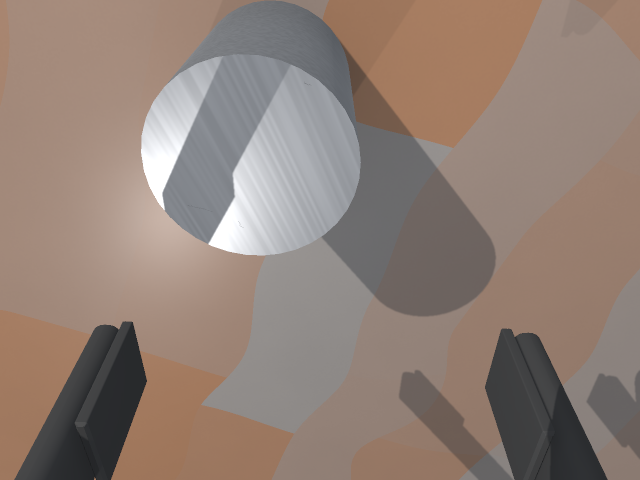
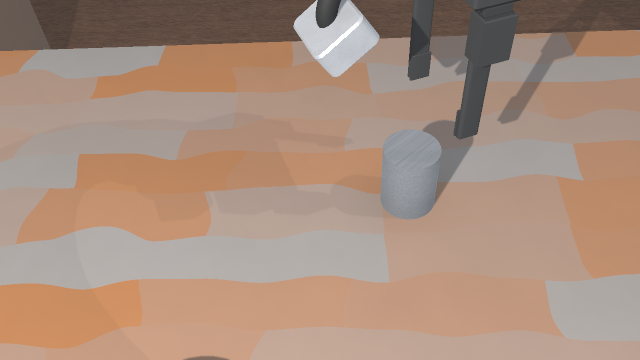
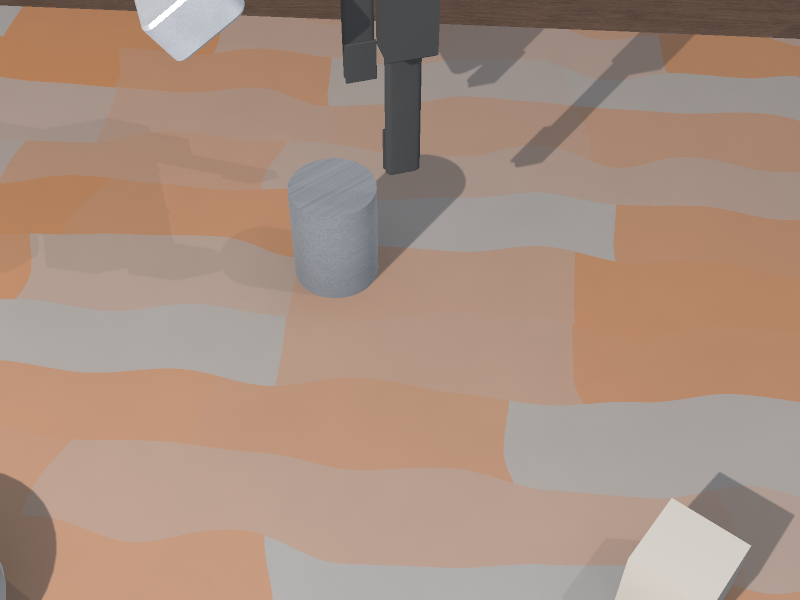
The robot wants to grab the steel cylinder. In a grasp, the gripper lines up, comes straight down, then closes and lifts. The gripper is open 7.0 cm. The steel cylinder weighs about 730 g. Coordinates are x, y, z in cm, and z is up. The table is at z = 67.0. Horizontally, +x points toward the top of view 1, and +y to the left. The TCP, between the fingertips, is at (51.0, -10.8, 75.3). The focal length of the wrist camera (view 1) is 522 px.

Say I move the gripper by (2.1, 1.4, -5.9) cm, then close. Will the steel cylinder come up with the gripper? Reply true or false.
true

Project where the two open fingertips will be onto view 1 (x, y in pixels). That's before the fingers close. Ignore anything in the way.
(138, 138) and (395, 143)
